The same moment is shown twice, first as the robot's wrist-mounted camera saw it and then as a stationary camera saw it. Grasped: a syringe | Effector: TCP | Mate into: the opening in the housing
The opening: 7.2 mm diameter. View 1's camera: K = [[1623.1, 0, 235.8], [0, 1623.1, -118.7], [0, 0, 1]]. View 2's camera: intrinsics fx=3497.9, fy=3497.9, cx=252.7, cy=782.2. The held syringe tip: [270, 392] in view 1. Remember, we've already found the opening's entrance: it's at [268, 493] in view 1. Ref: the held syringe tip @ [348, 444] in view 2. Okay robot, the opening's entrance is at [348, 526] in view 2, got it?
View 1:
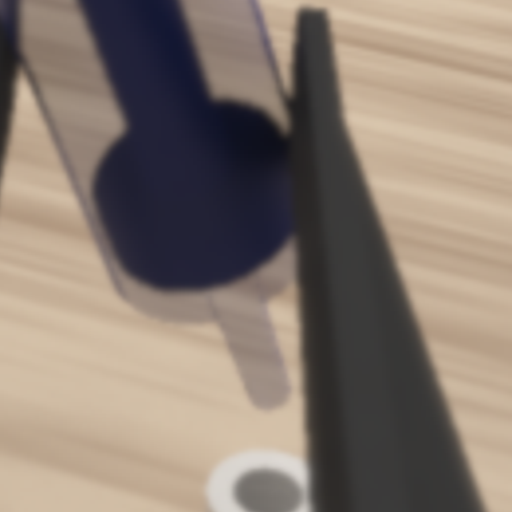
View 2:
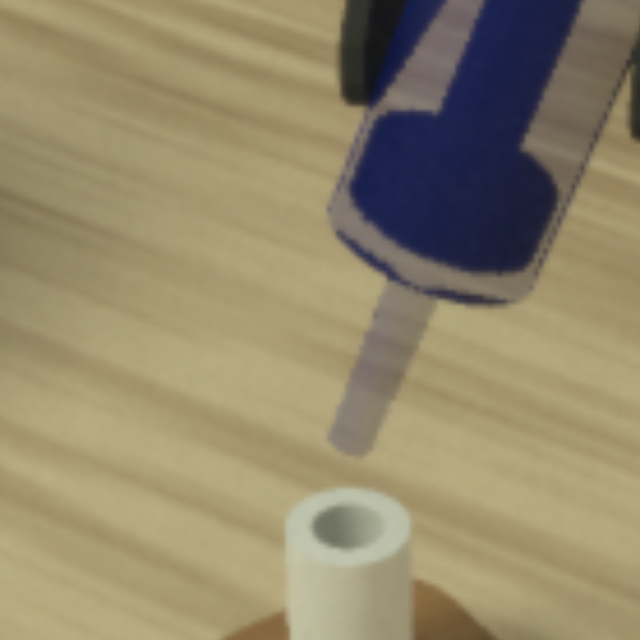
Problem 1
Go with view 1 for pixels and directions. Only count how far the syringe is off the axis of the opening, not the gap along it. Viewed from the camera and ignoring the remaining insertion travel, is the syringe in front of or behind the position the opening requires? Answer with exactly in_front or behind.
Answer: behind
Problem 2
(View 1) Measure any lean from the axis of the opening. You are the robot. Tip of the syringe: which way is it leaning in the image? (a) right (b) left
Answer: a
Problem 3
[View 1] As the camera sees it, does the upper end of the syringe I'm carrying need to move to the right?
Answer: Yes
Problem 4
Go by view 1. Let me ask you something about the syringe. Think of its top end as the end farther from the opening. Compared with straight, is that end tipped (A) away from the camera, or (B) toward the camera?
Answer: B
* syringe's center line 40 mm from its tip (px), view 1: [162, 92]
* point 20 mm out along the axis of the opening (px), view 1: [285, 328]
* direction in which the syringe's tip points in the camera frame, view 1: [0.24, 0.81, 0.54]
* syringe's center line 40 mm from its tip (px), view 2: [502, 75]
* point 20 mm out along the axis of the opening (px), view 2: [344, 357]
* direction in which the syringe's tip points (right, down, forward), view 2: [-0.33, 0.76, 0.56]
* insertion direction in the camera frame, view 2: [0.04, 0.74, 0.67]
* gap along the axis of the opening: 11.1 mm
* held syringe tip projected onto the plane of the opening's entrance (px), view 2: [350, 536]
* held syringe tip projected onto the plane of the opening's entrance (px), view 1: [261, 482]
